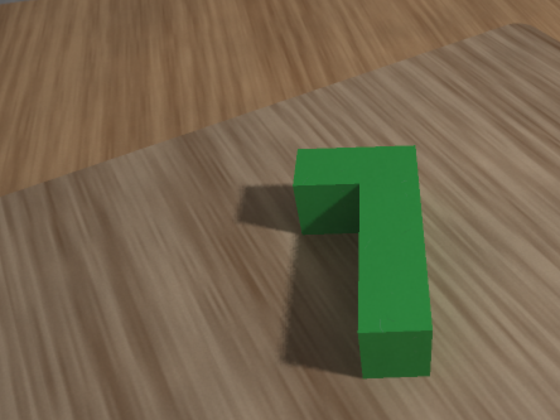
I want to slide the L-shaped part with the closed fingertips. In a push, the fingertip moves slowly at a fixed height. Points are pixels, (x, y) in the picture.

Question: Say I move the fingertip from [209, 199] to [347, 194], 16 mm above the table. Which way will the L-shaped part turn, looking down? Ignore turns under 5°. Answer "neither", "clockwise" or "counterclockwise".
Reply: clockwise
